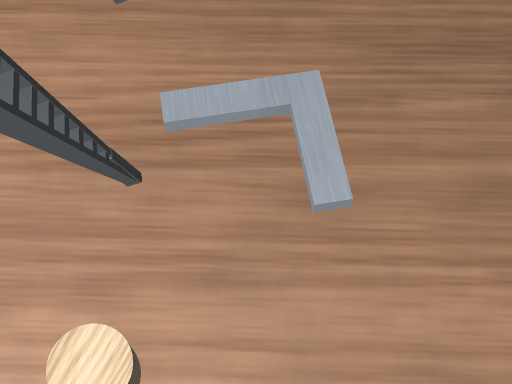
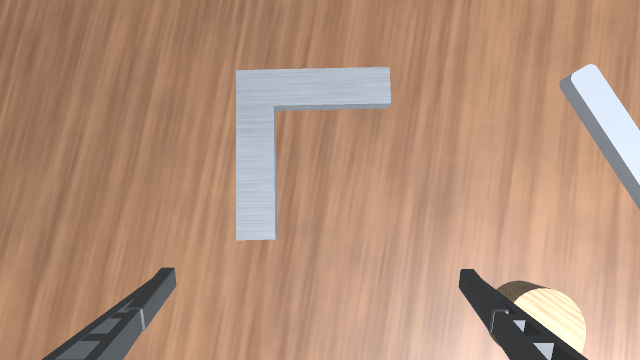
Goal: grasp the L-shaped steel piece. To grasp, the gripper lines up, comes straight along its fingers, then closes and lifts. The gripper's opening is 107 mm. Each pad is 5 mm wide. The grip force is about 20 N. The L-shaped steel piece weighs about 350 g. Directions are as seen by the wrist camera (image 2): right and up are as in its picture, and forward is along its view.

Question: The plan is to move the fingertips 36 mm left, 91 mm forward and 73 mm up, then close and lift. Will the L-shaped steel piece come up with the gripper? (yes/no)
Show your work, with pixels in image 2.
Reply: Open fingertips: (175, 122) and (346, 123)
Their height above the table: 5 mm
Way in: clear.
The fingers overlap it by 8 mm from their tips.
Width at the pads: 22 mm
Once gripped, the pads press on it head-on.
Weight: about 350 g
Center of mass: (287, 127)
The pads can hold that.
Answer: yes
